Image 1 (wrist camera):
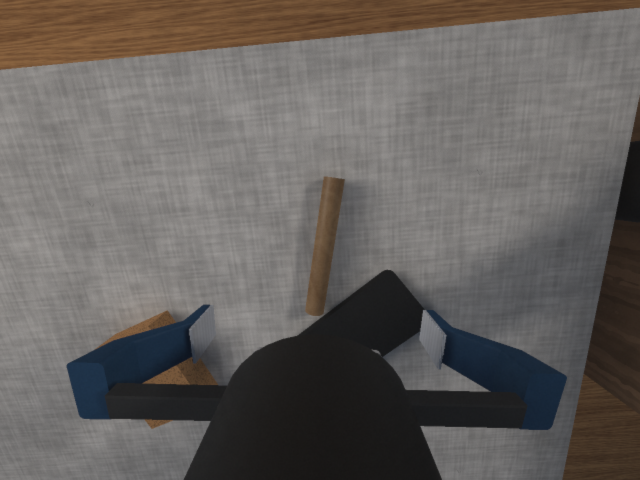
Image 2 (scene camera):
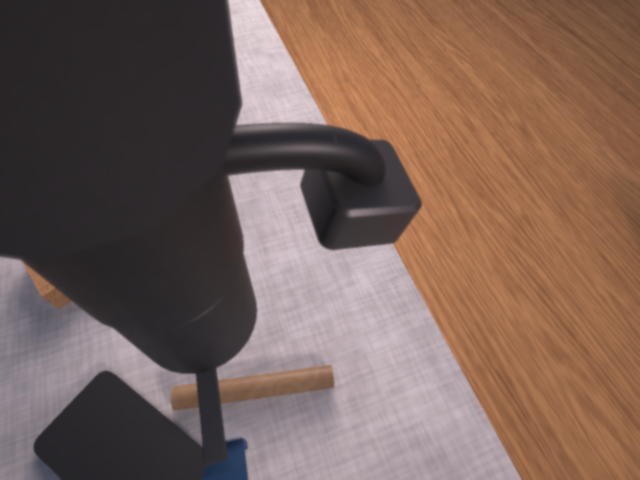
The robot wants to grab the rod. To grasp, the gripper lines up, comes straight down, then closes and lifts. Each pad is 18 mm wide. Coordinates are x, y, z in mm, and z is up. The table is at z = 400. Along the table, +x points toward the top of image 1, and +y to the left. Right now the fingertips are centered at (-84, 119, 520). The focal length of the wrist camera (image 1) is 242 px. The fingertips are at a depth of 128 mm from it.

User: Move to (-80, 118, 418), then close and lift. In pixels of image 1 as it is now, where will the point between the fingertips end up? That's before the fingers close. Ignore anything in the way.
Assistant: (319, 257)

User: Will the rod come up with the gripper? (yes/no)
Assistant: no
